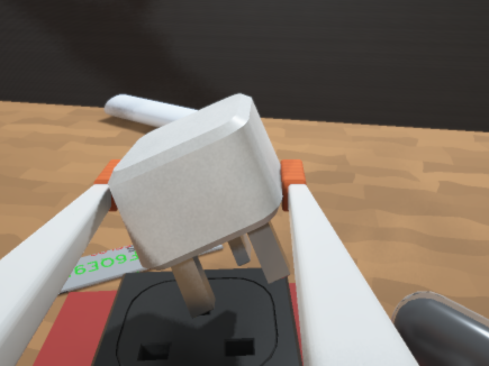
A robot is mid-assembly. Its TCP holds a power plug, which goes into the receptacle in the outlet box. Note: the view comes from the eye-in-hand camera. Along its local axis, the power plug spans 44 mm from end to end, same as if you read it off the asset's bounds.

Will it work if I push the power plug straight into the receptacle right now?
No. Swing the power plug's upper end 23° right and 5° toward the camera, pivoting on its bottom. Roll it 4° counterclockwise, as seen from its upper end. Shift the power plug 12.6 mm left and 1.3 mm toward the camera. Then slide it straight in.

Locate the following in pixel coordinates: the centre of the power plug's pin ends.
(244, 272)

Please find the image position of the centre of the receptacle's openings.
(199, 322)

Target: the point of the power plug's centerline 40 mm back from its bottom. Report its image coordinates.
(188, 142)

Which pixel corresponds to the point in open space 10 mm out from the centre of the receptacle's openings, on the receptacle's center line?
(199, 286)

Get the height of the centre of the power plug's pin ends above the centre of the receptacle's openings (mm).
12.6 mm

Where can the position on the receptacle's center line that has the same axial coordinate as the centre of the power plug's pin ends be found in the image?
(199, 277)

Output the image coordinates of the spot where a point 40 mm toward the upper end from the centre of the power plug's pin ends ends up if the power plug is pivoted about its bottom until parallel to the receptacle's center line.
(244, 132)

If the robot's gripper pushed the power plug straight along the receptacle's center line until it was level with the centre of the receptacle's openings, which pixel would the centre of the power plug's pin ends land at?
(244, 315)
